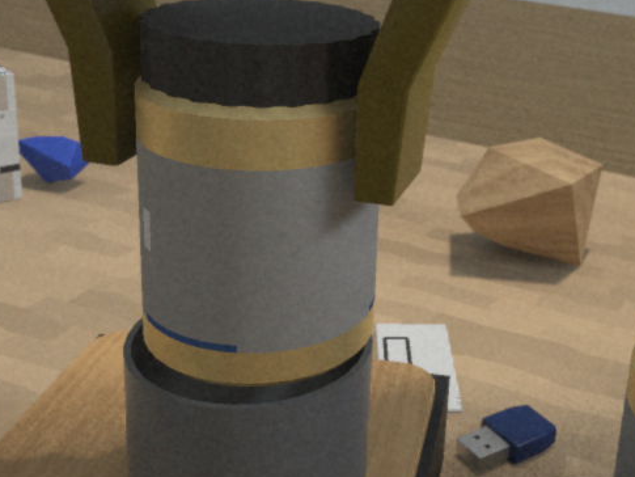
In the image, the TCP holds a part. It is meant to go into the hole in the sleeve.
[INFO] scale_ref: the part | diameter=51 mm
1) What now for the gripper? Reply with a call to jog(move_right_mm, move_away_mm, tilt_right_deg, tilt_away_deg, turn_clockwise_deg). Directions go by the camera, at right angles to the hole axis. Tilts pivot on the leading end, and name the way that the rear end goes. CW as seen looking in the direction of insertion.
jog(-2.2, 1.0, 0, 0, 0)
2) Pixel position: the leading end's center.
[261, 329]
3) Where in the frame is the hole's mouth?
[251, 338]
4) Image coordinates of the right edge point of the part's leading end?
[363, 325]
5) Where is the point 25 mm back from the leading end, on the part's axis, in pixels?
[261, 229]
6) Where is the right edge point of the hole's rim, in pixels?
[365, 334]
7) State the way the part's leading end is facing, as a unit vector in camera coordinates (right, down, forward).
[-0.07, 0.95, 0.30]
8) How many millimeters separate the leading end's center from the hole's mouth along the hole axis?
2.8 mm
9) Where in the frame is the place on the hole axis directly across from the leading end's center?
[251, 327]
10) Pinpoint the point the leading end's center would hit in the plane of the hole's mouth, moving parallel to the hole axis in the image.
[261, 340]
